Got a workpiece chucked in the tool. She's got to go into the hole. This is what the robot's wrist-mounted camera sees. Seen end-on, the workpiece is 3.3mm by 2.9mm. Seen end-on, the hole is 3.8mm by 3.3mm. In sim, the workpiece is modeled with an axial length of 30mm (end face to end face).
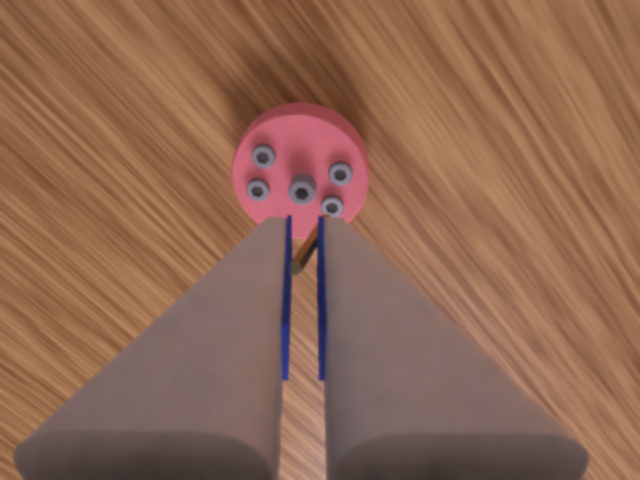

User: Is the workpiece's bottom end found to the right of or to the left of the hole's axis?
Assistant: Right
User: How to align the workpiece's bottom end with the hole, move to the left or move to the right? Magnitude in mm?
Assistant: Left, 8 mm
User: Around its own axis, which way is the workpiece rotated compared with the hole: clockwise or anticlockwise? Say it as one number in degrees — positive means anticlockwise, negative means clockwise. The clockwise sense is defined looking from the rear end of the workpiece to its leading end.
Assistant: 10
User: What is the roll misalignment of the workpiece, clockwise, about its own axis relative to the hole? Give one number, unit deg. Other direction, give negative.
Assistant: -10
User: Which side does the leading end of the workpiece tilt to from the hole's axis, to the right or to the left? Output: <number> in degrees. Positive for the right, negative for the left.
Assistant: 10
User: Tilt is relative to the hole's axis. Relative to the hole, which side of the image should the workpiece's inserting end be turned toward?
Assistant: Left
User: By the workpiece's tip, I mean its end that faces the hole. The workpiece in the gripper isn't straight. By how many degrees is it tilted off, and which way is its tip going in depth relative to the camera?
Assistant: 8°, tip away from the camera
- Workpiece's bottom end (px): [326, 219]
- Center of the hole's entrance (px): [301, 193]
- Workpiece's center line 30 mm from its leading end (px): [294, 268]
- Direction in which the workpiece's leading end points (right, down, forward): [0.24, -0.36, 0.90]
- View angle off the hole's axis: 27°
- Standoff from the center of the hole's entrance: 12 mm
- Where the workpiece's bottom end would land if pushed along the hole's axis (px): [329, 197]
